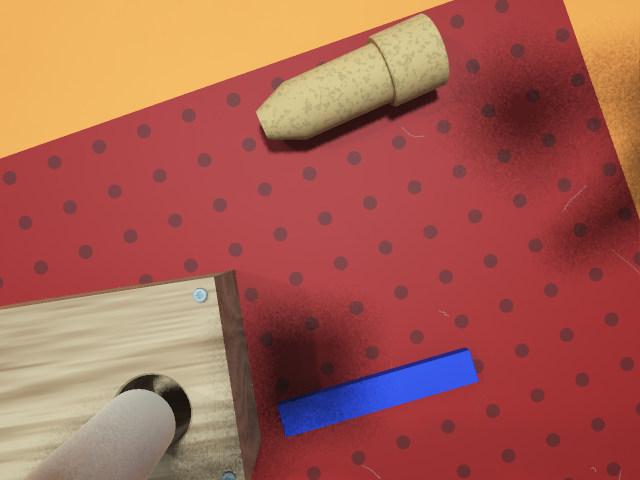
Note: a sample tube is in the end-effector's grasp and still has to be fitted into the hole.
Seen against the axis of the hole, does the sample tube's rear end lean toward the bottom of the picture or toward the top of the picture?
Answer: Down
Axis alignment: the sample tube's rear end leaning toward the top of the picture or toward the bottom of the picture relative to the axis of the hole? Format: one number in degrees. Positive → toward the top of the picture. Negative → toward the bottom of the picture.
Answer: -2
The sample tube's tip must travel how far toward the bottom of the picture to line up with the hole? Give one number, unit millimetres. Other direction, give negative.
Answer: 1
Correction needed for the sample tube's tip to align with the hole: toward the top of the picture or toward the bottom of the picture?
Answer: Down
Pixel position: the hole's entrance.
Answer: [151, 414]
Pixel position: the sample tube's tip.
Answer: [140, 423]
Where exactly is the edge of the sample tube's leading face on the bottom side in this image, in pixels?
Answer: [140, 455]
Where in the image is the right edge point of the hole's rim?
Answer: [190, 414]
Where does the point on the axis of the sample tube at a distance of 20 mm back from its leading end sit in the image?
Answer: [115, 451]
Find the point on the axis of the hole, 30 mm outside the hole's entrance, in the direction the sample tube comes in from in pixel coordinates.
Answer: [117, 449]
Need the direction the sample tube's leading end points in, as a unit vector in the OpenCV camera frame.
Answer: [0.00, -0.04, 1.00]
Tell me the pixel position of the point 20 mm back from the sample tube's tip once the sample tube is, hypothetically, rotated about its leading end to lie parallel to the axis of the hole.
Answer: [115, 449]
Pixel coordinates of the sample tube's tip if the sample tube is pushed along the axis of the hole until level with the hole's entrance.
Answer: [152, 411]
